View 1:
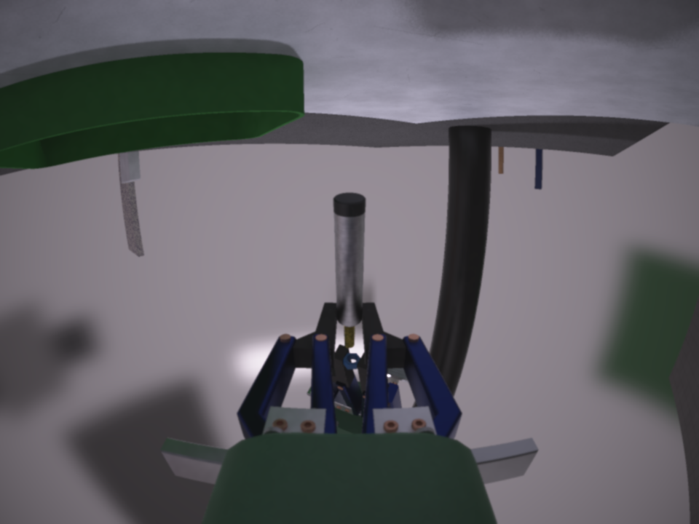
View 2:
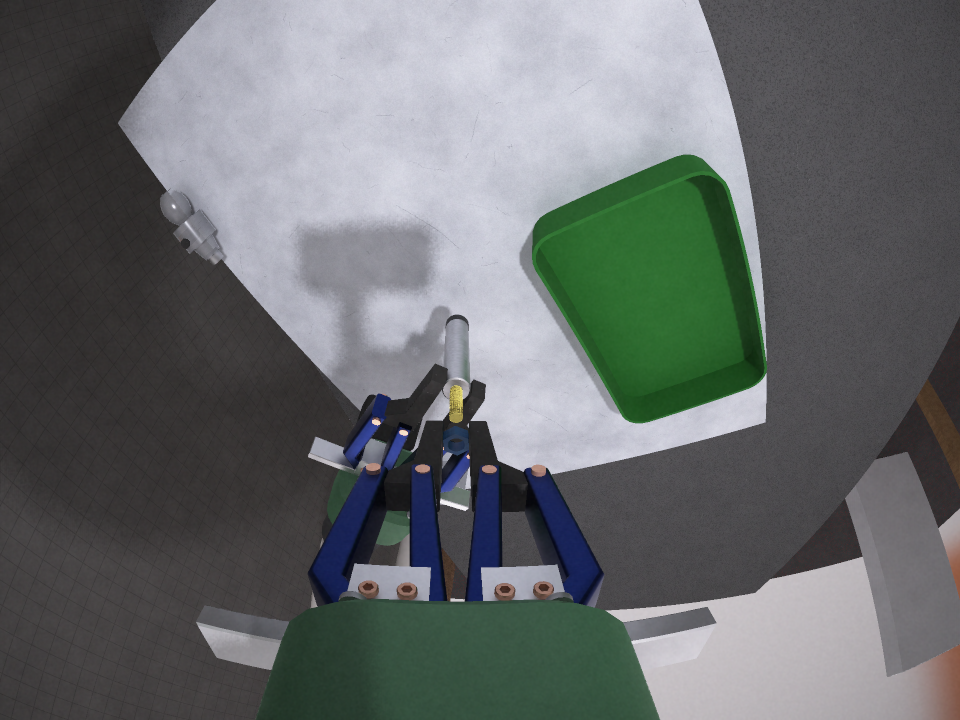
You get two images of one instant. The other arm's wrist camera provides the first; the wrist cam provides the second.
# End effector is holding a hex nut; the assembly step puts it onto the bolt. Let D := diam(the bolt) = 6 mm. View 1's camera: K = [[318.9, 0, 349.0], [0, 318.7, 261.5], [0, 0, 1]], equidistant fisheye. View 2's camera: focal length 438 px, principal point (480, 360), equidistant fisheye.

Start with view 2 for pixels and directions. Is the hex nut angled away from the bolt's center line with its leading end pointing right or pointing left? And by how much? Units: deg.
0°
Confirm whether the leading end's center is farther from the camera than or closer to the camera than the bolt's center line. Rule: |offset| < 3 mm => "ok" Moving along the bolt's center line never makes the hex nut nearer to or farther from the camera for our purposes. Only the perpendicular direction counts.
closer
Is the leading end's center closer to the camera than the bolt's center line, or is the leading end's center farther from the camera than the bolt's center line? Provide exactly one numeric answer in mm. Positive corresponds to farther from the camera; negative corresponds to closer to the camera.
-4
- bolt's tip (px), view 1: (349, 344)
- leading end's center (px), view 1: (352, 358)
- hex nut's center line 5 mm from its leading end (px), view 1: (352, 363)
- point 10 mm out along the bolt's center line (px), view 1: (349, 356)
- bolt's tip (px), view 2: (455, 417)
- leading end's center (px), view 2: (456, 436)
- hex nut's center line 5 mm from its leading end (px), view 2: (456, 444)
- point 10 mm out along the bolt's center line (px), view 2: (455, 433)
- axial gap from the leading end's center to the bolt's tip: 17 mm
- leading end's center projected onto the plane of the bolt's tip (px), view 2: (456, 409)
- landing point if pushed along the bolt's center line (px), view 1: (352, 339)
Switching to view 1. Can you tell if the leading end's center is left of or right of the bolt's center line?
right
